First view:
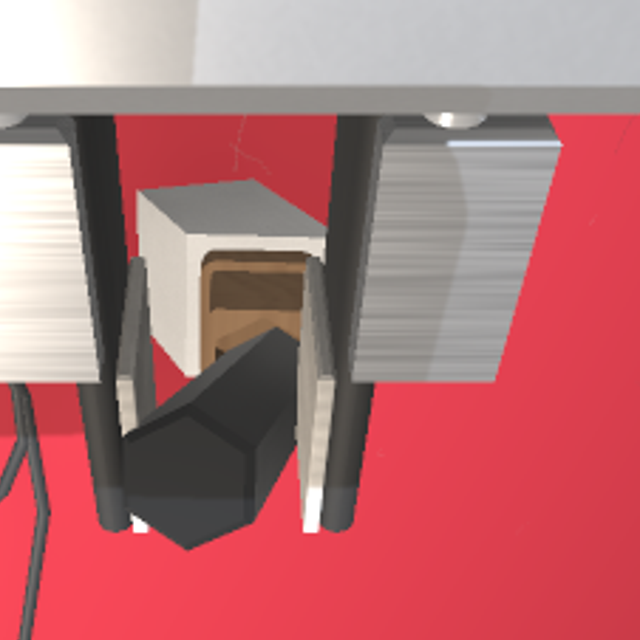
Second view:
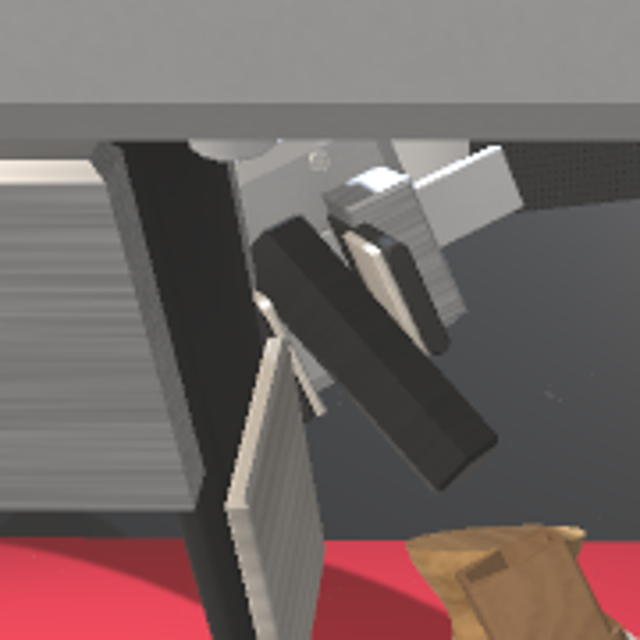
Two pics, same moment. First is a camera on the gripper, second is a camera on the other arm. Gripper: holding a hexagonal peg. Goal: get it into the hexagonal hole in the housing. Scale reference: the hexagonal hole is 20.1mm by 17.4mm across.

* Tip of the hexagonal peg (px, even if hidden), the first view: [274, 376]
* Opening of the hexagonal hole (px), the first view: [260, 365]
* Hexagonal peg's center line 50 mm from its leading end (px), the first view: [202, 461]
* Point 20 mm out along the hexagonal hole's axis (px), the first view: [264, 419]
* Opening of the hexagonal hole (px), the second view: [508, 556]
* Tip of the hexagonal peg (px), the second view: [470, 470]
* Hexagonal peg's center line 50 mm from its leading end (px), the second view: [296, 274]
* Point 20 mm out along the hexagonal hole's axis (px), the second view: [460, 461]
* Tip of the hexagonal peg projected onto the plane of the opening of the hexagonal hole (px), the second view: [509, 548]
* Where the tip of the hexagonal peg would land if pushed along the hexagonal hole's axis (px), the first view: [270, 334]

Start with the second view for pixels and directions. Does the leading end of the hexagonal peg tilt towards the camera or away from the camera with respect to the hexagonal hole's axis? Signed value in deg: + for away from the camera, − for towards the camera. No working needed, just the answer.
-14

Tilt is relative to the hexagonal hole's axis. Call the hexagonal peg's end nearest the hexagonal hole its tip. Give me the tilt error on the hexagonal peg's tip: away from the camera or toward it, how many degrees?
Toward the camera, 14°

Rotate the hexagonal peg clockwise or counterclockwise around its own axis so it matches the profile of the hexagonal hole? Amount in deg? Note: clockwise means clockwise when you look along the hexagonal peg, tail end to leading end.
Clockwise, 2 degrees

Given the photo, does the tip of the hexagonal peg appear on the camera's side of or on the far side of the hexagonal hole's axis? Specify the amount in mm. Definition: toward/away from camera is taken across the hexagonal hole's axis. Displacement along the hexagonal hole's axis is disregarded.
Far side, 6.6 mm

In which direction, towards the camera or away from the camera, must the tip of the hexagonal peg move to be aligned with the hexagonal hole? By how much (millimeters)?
Towards, 6.6 mm

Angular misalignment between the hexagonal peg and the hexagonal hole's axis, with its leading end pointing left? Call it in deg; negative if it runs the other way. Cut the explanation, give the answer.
-15
